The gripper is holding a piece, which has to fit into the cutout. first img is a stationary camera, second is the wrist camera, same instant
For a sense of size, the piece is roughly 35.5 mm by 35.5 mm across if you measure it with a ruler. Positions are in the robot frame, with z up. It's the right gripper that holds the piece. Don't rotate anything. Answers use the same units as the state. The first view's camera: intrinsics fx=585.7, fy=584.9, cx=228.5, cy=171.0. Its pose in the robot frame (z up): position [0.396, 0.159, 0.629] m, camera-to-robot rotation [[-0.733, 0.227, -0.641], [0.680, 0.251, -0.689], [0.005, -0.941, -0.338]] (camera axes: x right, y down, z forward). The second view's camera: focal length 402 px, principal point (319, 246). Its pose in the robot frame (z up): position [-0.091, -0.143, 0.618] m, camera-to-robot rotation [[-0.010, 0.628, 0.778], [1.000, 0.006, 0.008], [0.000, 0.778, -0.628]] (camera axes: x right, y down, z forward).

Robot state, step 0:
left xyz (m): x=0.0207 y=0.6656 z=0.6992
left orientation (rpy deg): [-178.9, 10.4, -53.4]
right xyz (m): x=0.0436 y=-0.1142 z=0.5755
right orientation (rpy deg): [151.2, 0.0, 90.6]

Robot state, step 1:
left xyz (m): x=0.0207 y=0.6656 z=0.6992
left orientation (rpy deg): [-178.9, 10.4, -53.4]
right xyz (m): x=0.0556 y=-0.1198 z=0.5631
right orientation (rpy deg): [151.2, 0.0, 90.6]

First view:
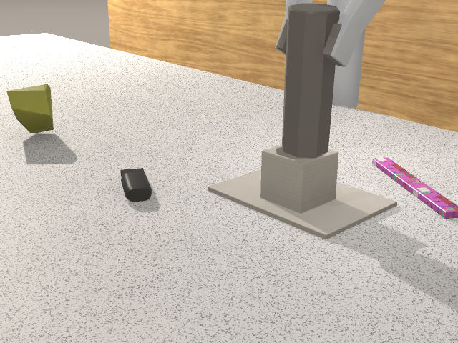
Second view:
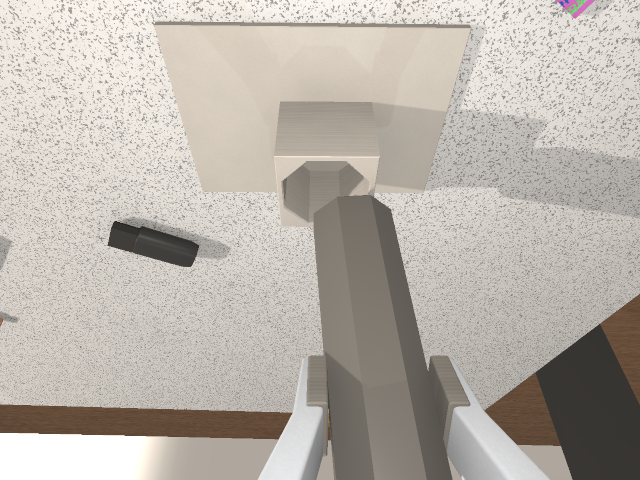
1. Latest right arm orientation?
[151.2, 0.0, 90.6]

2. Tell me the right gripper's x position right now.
0.0556 m

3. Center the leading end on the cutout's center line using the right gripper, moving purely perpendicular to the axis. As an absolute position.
x=0.0465 y=-0.1317 z=0.5631
